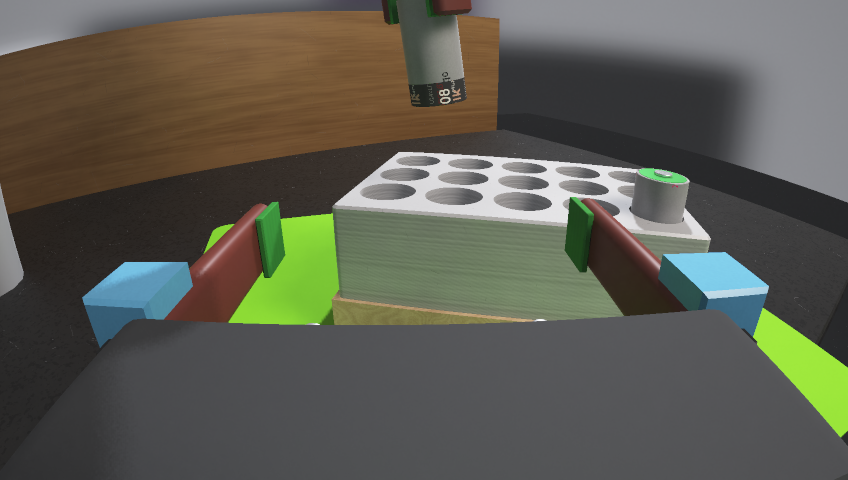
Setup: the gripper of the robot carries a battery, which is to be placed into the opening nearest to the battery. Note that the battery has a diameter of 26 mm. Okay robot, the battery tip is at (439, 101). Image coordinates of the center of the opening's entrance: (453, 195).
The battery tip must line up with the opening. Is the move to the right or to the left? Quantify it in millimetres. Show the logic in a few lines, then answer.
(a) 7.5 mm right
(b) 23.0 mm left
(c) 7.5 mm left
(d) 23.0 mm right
Leading end at (439, 101), opening at (453, 195)
Gap along the axis ≈ 43.7 mm
Pushed straight in, it lands at (438, 190)
Its miss has a component of 15.6 px to the left
Scale that way ≈ 2.07 px/mm
Offset = 15.6 / 2.07 = 7.5 mm
Answer: a
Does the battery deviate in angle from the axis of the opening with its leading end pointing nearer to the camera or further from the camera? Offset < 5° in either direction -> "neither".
neither
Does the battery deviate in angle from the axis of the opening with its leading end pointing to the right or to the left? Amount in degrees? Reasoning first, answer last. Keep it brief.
Leading end at (439, 101)
30 mm back along its center line: (430, 38)
If it were straight, that would be at (439, 38)
The difference has a component of 8.9 px to the left
At about 2.2 px/mm, that's 8.9 / 2.2 = 4.0 mm
Its rear end leans asin(4.0 / 30) = 8° that way, so its leading end points to the right
Answer: right, 8°
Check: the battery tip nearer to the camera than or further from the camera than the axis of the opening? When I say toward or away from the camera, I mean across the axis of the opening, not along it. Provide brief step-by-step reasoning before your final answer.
Leading end at (439, 101), opening at (453, 195)
Gap along the axis ≈ 43.7 mm
Pushed straight in, it lands at (438, 190)
Its miss has a component of 4.6 px further from the camera
Scale that way ≈ 0.62 px/mm
Offset = 4.6 / 0.62 = 7.4 mm
Answer: further
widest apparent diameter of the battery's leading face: 55 px
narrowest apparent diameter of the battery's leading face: 8 px
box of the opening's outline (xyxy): [424, 187, 482, 205]
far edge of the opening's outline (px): (453, 187)
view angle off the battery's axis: 81°
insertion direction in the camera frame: [0.00, 0.92, 0.40]
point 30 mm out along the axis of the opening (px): (455, 133)
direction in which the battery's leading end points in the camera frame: [0.14, 0.89, 0.43]
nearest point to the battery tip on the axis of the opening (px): (455, 103)
